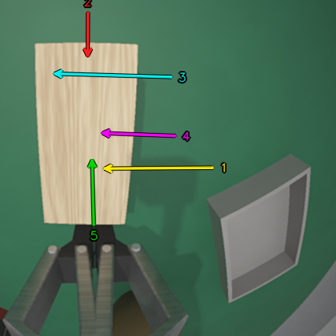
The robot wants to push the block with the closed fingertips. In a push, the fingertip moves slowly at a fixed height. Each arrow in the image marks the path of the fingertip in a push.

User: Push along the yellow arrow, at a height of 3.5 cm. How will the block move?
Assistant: It slides, and turns clockwise by about 10° (seen from above).
